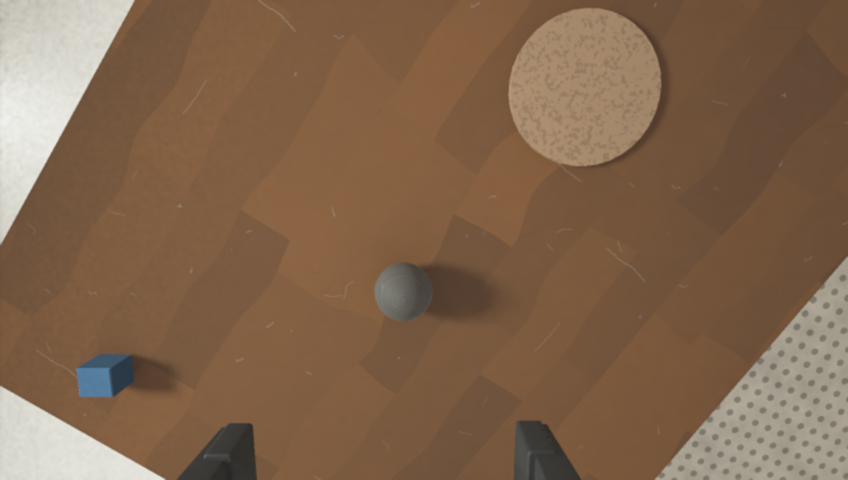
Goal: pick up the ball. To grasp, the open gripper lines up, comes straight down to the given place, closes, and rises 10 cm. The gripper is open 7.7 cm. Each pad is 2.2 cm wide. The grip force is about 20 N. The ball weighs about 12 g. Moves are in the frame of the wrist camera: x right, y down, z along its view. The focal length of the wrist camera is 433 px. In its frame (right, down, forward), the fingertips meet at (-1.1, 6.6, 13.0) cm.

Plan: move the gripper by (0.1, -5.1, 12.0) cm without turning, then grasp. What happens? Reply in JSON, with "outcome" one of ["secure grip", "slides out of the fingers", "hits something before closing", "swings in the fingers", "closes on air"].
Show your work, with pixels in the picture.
Open fingertips: (339, 265) and (473, 265)
Their height above the table: 1.8 cm
Way in: clear.
The fingers overlap it by 1.5 cm from their tips.
Width at the pads: 3.1 cm
Once gripped, the pads press on it about 20° from head-on.
Weight: about 12 g
Center of mass: (403, 291), 1.0 cm horizontally from the middle of where it's gripped
The pads can hold that.
Answer: {"outcome": "secure grip"}
